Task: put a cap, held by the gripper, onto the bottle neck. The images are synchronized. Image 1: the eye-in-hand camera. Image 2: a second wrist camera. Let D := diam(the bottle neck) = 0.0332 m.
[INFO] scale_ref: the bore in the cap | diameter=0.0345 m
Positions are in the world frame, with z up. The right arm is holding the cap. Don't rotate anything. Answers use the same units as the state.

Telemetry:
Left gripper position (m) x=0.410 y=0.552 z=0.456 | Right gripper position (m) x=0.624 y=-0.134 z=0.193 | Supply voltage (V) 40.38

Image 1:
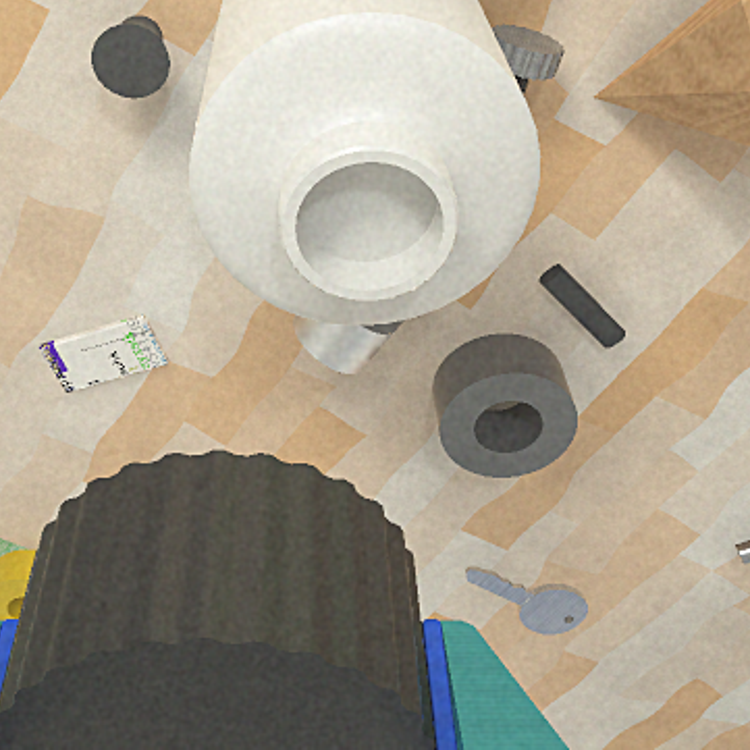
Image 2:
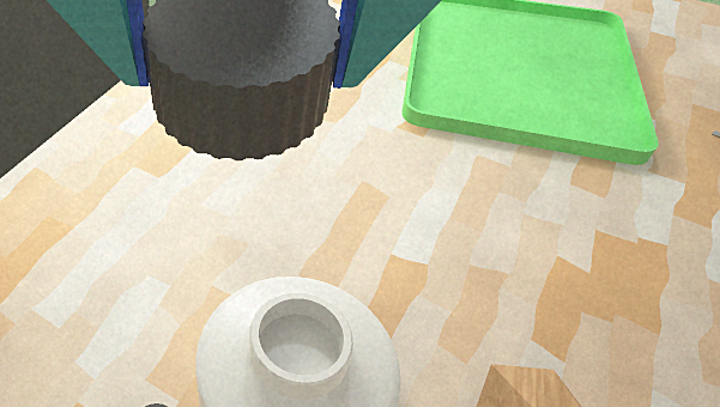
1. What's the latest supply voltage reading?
40.38 V
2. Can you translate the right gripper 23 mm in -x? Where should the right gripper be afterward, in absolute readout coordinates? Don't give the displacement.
x=0.601 y=-0.134 z=0.193
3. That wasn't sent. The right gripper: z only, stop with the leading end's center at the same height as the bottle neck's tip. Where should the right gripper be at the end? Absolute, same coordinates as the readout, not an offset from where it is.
x=0.624 y=-0.134 z=0.104
